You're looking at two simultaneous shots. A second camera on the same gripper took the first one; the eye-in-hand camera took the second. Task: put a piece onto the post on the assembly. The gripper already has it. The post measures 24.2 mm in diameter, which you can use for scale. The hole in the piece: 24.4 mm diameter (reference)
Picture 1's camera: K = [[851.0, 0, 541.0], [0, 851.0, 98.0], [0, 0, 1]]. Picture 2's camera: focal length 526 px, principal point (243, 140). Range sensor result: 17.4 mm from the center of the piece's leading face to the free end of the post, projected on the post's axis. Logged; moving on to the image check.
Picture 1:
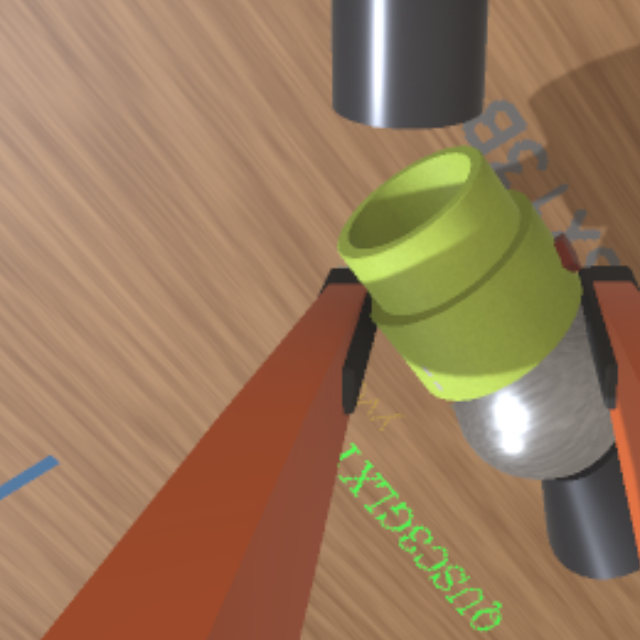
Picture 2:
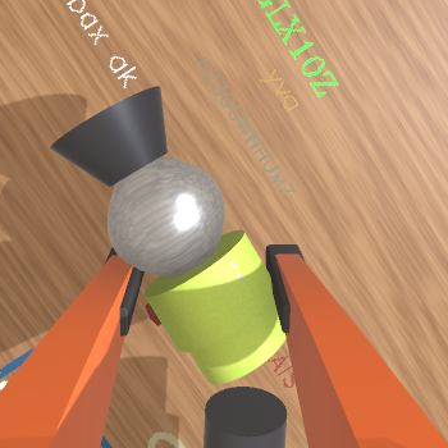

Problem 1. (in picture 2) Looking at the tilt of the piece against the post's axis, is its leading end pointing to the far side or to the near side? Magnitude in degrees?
near side, 1.3°

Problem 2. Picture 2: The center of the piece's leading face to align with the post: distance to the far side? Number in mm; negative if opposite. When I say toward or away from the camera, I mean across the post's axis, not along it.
-2

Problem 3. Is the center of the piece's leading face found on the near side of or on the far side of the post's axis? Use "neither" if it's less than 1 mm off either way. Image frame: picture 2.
far side

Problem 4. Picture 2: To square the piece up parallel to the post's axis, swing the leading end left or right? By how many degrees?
left, 33.7°

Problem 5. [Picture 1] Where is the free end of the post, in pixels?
(409, 104)

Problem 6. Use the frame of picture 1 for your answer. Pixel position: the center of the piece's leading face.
(409, 198)

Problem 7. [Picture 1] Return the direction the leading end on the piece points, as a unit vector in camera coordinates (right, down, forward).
[-0.49, -0.80, -0.36]

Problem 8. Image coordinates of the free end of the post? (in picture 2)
(246, 409)

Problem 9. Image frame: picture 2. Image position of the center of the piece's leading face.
(247, 349)

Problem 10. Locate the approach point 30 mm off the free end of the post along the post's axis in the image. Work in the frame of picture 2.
(251, 311)

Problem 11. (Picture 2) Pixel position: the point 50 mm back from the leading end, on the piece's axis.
(160, 205)

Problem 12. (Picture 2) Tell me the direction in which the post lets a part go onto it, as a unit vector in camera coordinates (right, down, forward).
[-0.05, 0.99, 0.10]

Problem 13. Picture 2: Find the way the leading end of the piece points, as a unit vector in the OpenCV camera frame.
[0.51, 0.86, 0.05]

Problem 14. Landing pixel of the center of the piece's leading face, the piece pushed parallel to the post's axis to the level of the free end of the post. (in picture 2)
(245, 405)

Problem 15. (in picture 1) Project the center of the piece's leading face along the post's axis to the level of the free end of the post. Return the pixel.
(411, 101)
